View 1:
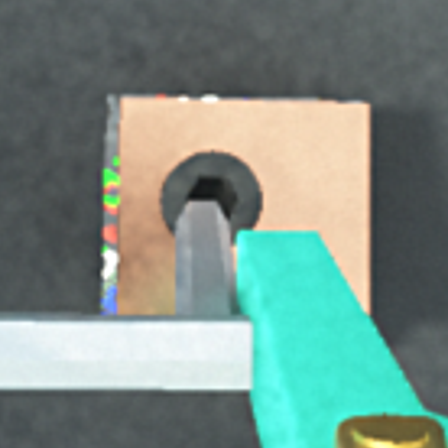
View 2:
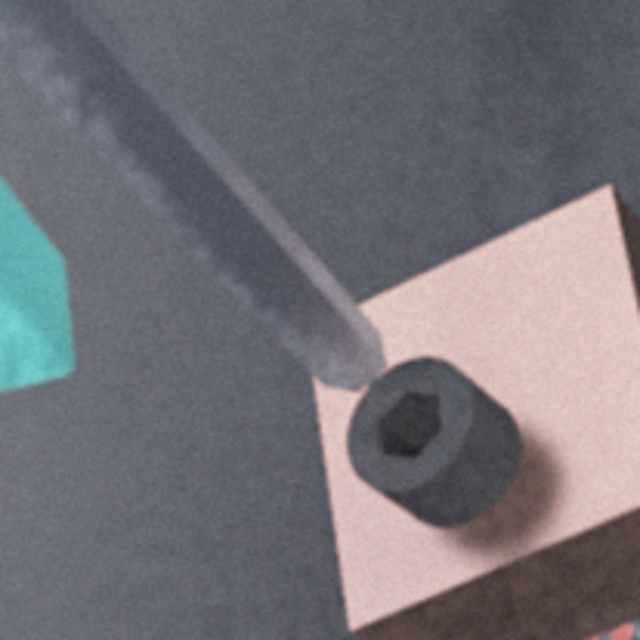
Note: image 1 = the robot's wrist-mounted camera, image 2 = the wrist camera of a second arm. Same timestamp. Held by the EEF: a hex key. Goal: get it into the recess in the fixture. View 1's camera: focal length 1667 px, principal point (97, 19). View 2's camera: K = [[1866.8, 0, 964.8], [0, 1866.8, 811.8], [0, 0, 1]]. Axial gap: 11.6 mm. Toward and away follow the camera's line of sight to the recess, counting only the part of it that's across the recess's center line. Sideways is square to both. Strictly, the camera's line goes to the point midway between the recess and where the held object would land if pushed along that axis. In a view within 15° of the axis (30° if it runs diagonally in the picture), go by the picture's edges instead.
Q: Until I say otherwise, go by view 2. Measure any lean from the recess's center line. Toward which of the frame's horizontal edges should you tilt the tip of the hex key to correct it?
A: Toward the top edge

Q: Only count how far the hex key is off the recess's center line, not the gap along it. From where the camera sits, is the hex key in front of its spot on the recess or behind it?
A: in front

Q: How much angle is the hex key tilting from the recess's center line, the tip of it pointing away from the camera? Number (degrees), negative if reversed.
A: 8

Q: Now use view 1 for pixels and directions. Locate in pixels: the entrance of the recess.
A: (212, 200)

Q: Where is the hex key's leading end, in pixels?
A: (202, 222)

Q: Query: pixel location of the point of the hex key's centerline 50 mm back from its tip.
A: (209, 315)

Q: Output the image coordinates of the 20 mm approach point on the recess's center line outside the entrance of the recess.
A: (224, 196)

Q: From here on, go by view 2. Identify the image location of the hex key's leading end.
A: (354, 362)

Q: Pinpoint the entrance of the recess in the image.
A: (408, 423)

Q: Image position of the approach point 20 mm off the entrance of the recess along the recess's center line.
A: (249, 301)

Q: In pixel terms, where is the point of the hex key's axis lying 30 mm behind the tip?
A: (134, 121)

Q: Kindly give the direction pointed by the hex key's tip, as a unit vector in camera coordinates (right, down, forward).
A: [0.16, 0.28, 0.95]

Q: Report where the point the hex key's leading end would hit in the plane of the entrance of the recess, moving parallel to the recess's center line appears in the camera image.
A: (441, 429)

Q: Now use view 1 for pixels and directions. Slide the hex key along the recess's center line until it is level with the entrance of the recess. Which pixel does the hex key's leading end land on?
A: (196, 223)
